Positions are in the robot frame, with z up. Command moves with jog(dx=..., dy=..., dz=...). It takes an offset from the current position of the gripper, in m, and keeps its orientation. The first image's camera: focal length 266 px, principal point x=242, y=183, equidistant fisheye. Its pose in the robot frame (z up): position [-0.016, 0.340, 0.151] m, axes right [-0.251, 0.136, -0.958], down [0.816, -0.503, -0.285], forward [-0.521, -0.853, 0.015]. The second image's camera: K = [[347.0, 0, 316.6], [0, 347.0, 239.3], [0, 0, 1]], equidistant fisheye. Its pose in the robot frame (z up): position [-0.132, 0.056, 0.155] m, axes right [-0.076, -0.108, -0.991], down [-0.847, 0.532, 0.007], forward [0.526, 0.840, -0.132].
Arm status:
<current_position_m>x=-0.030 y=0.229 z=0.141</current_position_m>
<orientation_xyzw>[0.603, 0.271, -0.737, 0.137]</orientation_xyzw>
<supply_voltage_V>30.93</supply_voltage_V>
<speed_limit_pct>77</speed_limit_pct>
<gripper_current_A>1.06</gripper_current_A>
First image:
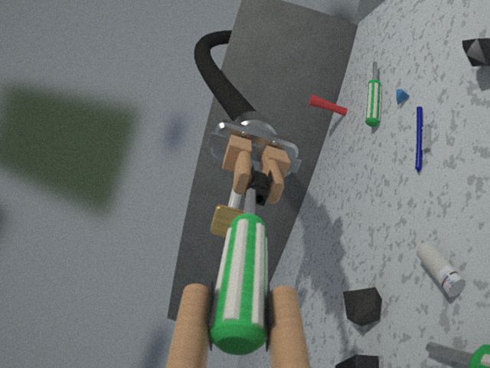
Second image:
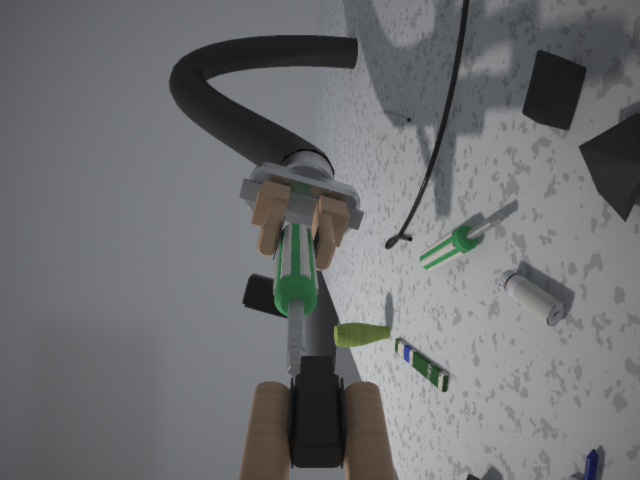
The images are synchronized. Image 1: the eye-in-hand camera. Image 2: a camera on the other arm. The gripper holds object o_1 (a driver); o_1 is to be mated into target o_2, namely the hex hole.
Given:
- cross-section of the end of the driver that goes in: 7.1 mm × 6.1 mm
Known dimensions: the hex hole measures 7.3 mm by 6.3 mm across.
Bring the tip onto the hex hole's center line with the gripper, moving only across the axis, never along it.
jog(dx=0.001, dy=-0.004, dz=-0.007)
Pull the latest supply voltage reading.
30.93 V
